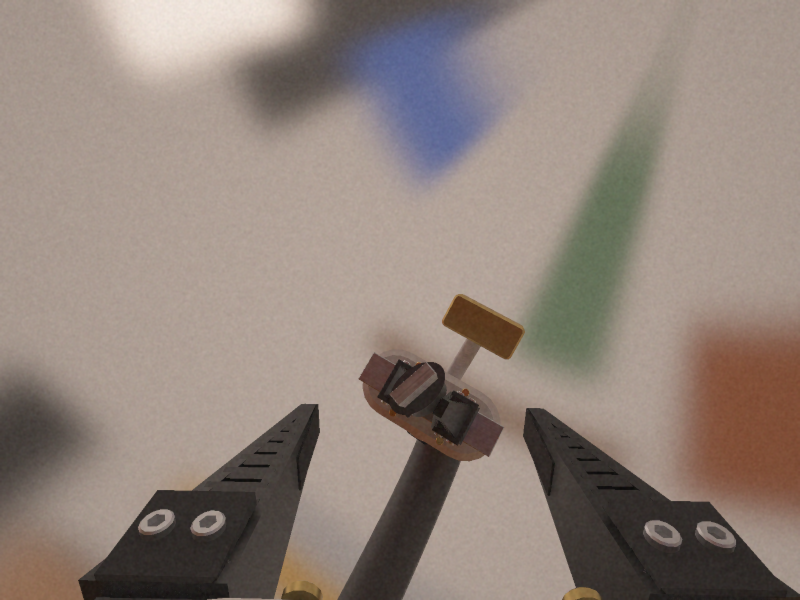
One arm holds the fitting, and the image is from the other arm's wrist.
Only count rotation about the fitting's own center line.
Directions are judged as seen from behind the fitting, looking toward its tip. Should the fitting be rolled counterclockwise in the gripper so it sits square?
no

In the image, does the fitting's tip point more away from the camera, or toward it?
toward

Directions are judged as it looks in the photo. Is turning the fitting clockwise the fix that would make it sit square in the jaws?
no
